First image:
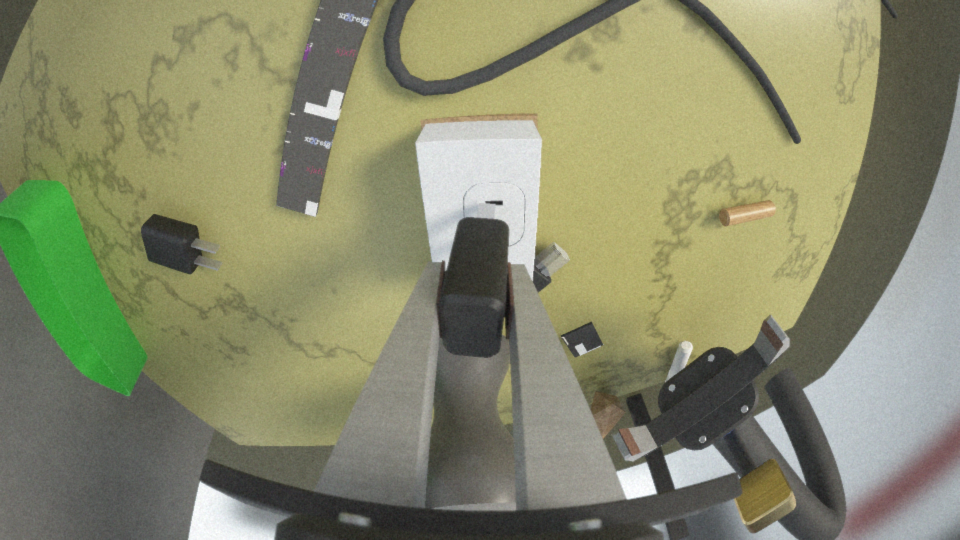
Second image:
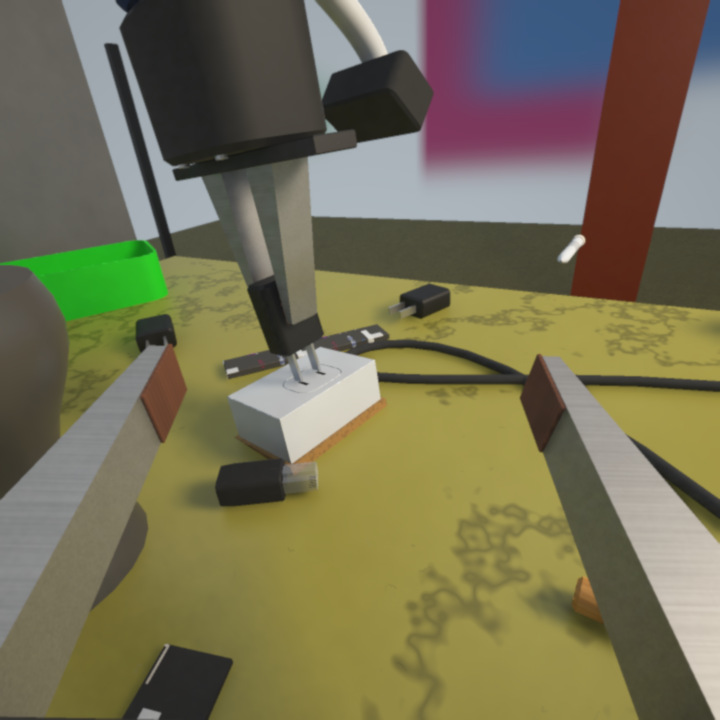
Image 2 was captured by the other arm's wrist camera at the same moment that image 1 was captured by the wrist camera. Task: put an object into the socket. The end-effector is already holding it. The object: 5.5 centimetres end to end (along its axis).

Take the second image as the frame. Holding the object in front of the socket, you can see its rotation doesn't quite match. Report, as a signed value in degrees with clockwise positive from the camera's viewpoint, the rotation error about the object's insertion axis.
+4 degrees

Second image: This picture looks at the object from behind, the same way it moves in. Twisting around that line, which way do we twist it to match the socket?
Counterclockwise.

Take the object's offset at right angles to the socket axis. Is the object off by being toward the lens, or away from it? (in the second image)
Away from the lens, 2.5 mm.

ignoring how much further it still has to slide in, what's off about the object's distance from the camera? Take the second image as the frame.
it's too far

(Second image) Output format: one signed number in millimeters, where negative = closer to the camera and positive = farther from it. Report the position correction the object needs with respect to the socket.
-2.5

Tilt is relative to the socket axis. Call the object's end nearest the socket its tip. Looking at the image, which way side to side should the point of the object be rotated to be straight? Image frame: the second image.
Left

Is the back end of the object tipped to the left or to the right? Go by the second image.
left

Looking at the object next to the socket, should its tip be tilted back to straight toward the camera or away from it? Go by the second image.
Its tip should be tilted back away from the camera.

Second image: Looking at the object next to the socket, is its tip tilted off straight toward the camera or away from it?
Its tip is tilted off toward the camera.

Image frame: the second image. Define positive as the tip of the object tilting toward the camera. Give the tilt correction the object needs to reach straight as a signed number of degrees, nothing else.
-2

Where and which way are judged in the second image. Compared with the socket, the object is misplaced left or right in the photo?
Left

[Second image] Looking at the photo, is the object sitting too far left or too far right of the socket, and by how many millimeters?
Too far left, 1.7 mm

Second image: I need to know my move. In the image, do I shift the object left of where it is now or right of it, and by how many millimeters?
Right of it, 1.7 mm
